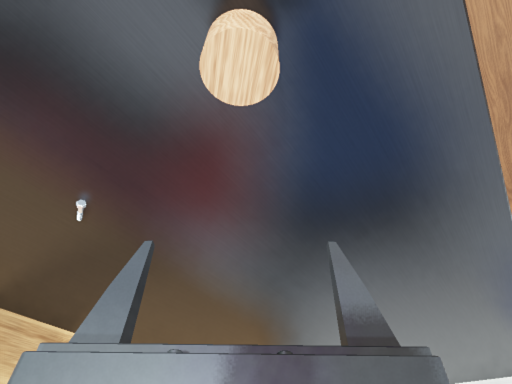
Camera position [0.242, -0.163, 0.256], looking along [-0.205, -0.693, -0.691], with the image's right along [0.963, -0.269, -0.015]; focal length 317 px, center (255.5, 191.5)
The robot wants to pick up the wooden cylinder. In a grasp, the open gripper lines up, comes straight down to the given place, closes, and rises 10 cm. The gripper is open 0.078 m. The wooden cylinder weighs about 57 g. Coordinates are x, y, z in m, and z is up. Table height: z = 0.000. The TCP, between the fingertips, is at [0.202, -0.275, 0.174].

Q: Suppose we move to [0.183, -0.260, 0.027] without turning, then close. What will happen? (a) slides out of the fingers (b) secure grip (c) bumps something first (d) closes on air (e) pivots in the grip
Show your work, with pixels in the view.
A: Open fingertips: [167, 71] and [271, 71]
Their height above the table: 0.027 m
Way in: a finger hits the wooden cylinder at [272, 75].
Answer: c

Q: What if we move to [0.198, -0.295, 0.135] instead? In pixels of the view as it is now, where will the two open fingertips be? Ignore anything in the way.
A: [180, 207] and [314, 207]

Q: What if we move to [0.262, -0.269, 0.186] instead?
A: [281, 236] and [493, 237]

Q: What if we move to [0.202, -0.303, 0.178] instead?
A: [179, 279] and [334, 280]

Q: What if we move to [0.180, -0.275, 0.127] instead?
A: [138, 179] and [276, 179]

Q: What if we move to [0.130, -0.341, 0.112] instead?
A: [131, 236] and [231, 236]

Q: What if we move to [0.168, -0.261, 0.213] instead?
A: [25, 325] and [243, 327]

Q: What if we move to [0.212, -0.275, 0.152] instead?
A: [182, 202] and [341, 203]

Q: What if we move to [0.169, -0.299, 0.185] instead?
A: [114, 296] and [270, 298]
